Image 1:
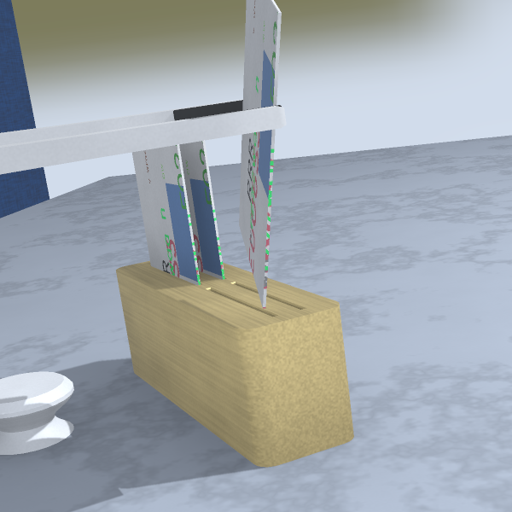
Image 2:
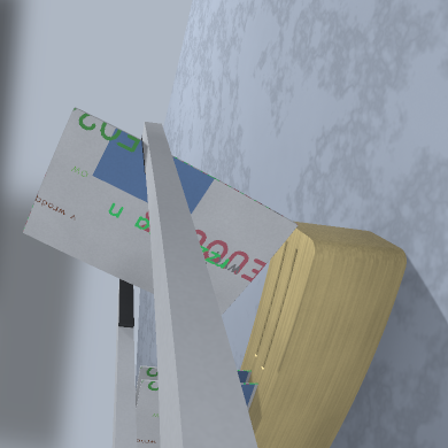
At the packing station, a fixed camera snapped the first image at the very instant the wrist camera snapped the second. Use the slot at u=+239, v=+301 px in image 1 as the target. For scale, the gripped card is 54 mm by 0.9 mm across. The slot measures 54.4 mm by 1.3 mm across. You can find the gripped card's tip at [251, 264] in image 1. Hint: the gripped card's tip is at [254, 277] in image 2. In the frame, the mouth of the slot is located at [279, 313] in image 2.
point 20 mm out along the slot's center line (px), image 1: [231, 243]
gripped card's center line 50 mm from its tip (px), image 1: [257, 113]
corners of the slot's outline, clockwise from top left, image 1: [207, 289], [211, 288], [275, 314], [271, 315]
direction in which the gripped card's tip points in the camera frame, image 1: [-0.06, 0.84, 0.55]
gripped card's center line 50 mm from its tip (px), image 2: [138, 220]
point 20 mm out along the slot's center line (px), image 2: [234, 310]
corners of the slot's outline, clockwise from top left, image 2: [295, 251], [296, 253], [263, 366], [262, 365]
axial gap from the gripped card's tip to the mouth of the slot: 15 mm
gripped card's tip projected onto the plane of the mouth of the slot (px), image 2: [289, 279]
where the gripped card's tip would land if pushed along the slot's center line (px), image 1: [257, 309]

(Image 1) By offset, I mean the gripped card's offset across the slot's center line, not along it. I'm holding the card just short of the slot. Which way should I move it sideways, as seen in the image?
Left.

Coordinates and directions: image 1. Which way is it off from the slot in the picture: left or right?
Right

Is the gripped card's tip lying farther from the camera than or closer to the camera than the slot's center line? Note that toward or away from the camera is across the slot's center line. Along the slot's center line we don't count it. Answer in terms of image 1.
closer

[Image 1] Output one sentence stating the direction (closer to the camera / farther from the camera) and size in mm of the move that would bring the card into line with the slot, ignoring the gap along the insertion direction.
Move it 14 mm farther from the camera.

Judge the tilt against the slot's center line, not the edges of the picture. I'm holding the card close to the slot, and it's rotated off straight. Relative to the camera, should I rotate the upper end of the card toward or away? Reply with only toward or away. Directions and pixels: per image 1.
away

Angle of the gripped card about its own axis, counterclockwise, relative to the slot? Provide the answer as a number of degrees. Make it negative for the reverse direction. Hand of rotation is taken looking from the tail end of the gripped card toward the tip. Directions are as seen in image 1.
-18

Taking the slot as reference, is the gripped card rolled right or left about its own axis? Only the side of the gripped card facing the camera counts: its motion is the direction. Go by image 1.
left
